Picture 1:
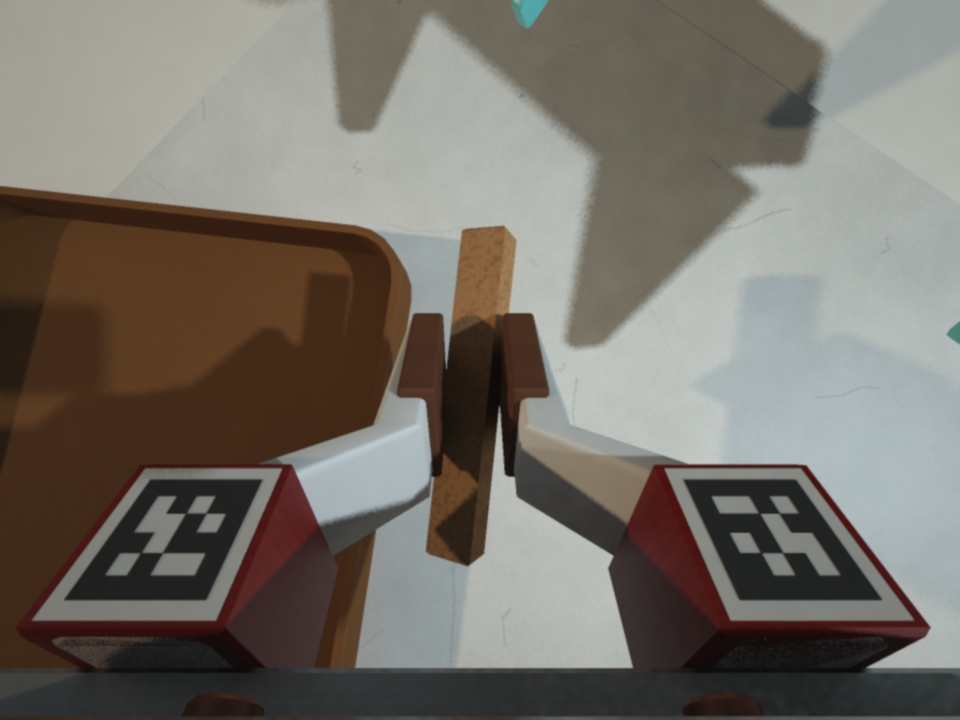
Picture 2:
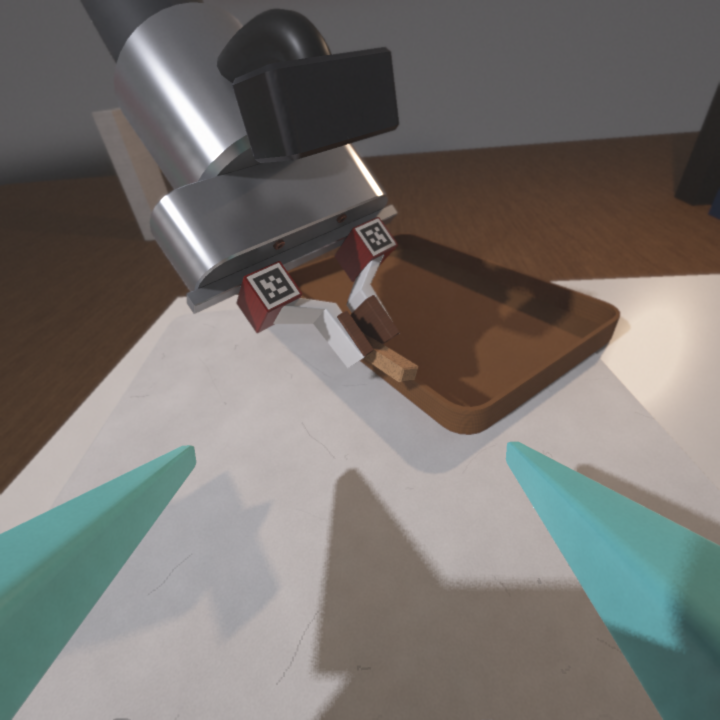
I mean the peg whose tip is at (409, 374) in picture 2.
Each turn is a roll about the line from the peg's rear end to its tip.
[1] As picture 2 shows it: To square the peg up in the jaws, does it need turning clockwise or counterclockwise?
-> Counterclockwise
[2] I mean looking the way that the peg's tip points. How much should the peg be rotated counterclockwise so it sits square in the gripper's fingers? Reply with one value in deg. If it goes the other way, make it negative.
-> -25
